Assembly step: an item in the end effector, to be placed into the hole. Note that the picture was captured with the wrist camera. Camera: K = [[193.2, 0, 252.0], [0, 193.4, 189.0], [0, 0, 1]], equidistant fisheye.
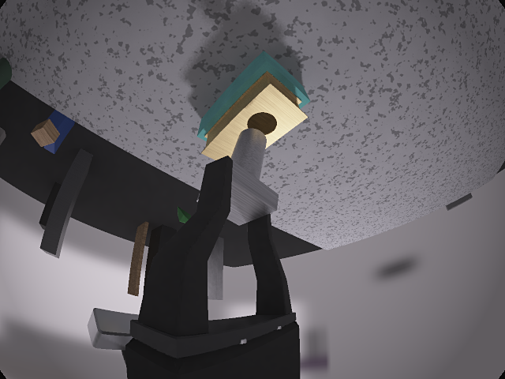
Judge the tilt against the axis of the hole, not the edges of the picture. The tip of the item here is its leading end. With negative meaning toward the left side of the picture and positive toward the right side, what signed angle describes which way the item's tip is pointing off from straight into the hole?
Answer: +11°

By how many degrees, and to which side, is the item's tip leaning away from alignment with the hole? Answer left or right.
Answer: 11 degrees, right

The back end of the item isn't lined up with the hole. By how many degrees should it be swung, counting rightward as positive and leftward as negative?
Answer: +11°

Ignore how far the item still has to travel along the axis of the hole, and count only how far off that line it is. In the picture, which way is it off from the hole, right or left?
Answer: left

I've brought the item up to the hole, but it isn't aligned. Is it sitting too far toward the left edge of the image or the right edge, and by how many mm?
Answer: The left edge, 8 mm

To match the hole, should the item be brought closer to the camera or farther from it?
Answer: Farther

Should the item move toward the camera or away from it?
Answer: away

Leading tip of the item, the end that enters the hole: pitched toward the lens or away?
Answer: Away

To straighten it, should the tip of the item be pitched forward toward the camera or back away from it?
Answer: The tip should be pitched forward toward the camera.
